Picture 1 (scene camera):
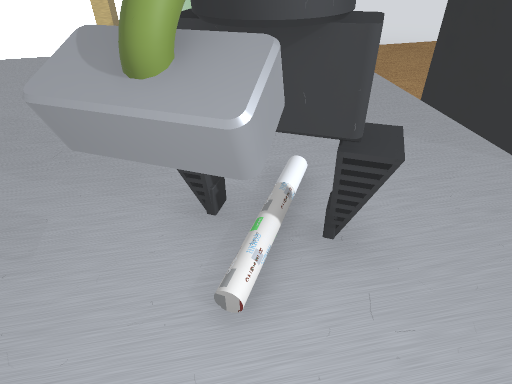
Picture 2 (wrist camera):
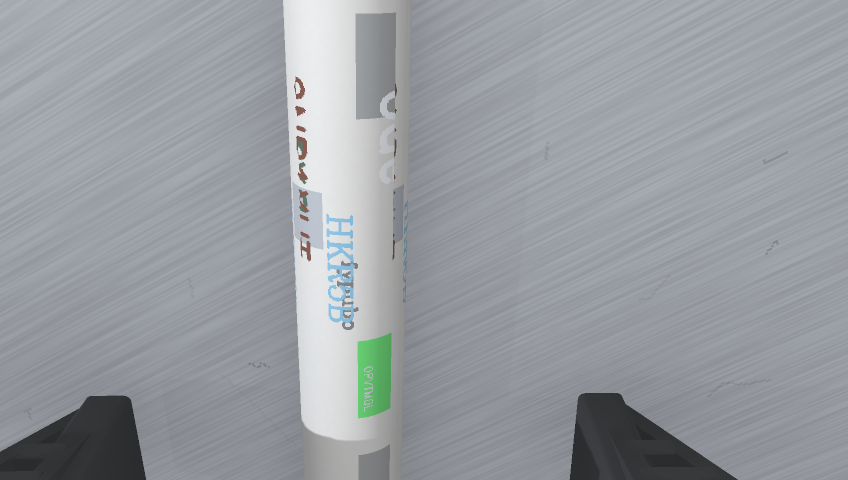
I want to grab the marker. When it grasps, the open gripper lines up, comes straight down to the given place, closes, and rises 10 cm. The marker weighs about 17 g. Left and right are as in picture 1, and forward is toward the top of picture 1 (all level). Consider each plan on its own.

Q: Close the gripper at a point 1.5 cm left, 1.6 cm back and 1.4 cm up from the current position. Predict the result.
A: The fingers miss it, and close on air.

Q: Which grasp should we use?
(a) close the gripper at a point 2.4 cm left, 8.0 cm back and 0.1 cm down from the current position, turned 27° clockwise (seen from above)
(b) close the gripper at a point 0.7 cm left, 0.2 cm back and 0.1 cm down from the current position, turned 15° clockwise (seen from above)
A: (b)

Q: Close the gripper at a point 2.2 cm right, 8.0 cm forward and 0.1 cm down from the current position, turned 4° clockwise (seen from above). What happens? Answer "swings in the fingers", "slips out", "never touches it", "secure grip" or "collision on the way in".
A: never touches it

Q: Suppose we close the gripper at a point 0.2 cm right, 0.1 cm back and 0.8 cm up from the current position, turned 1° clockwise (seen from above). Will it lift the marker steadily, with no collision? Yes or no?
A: No

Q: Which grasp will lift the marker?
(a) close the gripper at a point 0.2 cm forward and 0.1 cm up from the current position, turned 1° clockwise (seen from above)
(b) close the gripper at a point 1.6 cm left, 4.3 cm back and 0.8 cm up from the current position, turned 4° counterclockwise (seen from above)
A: (a)

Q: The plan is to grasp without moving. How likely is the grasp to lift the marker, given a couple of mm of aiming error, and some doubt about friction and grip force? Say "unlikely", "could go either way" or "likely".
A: likely
